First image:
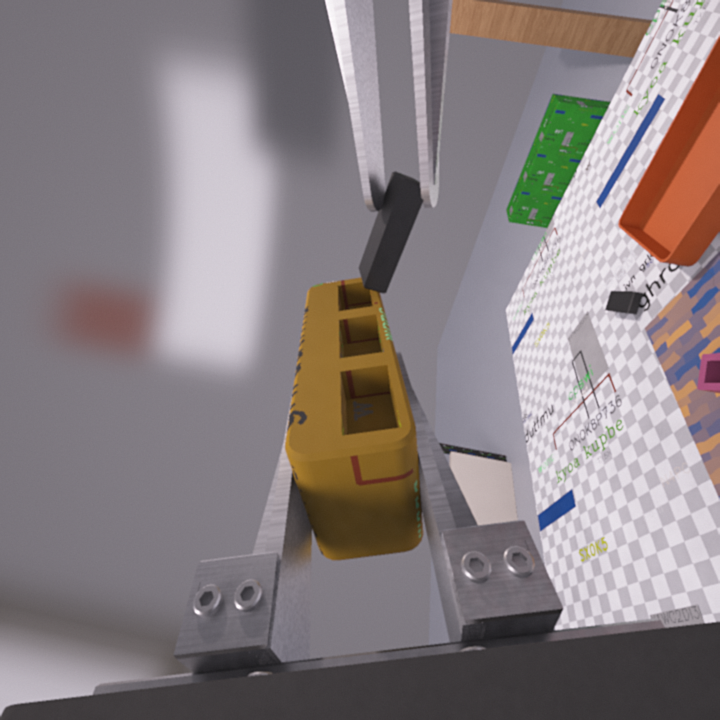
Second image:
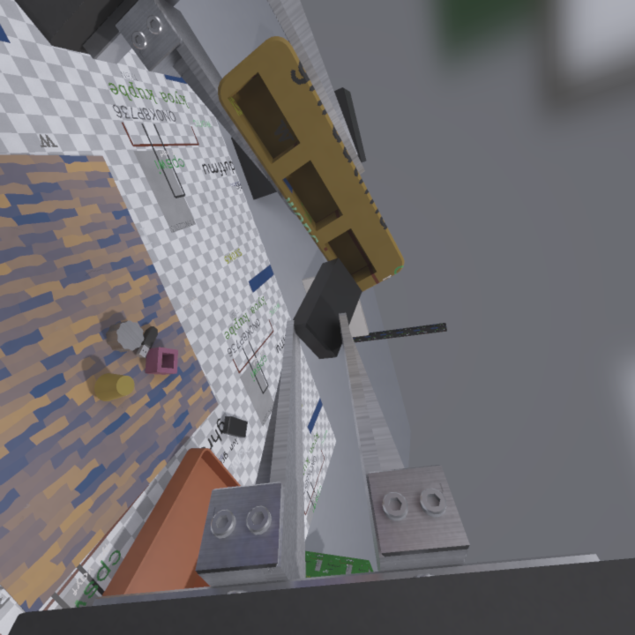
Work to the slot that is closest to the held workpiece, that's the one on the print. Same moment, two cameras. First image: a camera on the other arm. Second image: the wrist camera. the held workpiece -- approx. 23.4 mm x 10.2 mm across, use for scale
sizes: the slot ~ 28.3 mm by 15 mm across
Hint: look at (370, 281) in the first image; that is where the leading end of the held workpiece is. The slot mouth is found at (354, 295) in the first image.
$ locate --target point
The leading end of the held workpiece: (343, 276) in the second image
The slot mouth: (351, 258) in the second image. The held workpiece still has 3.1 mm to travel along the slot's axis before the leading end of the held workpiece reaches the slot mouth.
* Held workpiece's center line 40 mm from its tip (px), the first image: (405, 190)
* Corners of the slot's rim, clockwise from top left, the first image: (337, 285), (369, 280), (374, 306), (338, 311)
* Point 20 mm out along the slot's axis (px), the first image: (348, 250)
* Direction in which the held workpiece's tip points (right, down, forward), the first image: [-0.32, 0.81, 0.48]
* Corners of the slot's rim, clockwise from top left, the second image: (324, 244), (351, 228), (377, 271), (351, 285)
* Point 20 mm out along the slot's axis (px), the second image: (356, 277)
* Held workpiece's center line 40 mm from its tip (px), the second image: (316, 335)
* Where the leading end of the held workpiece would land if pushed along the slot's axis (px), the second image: (342, 273)
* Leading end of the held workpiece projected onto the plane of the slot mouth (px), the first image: (371, 288)
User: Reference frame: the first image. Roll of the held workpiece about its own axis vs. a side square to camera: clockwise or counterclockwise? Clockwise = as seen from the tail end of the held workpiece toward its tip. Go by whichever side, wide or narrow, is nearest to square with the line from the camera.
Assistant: Counterclockwise
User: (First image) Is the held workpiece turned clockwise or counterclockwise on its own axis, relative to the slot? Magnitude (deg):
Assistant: Counterclockwise, 2°
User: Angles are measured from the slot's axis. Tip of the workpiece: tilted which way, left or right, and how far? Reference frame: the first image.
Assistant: 27° to the left
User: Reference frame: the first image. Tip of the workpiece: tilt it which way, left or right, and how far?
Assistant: 27° to the right
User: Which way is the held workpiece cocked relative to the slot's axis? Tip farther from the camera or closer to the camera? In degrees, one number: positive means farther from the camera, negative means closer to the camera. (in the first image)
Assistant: -1
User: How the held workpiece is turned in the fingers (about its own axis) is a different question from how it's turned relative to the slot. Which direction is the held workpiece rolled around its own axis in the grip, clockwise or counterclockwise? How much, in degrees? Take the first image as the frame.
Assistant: Counterclockwise, 29°
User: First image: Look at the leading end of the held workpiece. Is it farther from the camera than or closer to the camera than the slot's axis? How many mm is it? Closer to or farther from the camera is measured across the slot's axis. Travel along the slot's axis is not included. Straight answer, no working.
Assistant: Farther, 5.1 mm
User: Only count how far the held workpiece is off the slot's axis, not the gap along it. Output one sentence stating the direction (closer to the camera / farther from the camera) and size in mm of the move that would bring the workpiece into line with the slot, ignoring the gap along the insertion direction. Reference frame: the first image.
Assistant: Move it 5.1 mm closer to the camera.
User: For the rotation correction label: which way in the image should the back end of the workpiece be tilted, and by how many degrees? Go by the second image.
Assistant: Right, 25°
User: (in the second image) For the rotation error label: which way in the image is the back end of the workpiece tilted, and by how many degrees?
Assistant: Left, 25°
